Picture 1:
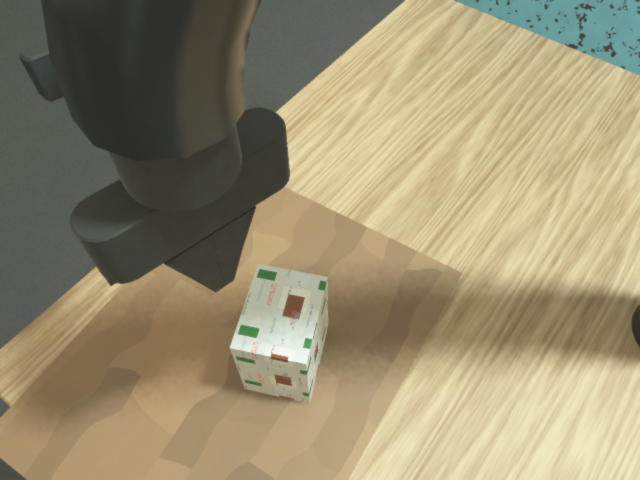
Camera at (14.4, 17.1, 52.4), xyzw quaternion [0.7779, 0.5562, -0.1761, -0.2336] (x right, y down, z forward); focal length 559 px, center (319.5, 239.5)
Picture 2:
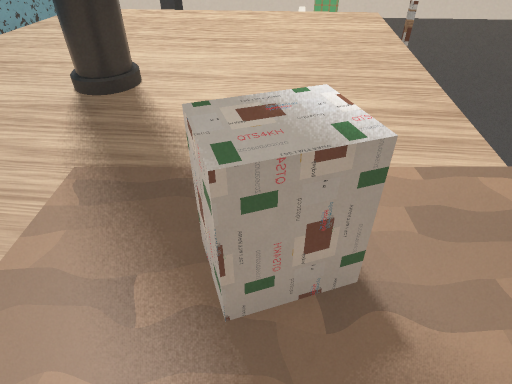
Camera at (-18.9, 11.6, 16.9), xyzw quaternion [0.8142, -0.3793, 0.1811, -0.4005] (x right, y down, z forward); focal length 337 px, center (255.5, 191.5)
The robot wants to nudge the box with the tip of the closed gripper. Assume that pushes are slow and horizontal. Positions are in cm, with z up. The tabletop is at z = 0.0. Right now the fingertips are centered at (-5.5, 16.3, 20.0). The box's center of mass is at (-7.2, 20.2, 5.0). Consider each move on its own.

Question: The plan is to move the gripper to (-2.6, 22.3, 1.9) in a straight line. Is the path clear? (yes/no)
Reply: no

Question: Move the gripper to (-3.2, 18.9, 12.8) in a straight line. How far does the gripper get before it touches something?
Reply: All the way

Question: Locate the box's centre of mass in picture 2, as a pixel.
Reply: (277, 200)

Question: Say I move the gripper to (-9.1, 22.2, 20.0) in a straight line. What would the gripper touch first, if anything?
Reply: Nothing

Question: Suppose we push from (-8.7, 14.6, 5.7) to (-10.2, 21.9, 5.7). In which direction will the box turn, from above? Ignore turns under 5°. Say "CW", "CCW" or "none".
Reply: CW

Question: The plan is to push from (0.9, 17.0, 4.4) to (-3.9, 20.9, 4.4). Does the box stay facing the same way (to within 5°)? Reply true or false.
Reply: false

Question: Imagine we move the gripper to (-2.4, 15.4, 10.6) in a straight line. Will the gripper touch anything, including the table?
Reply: No
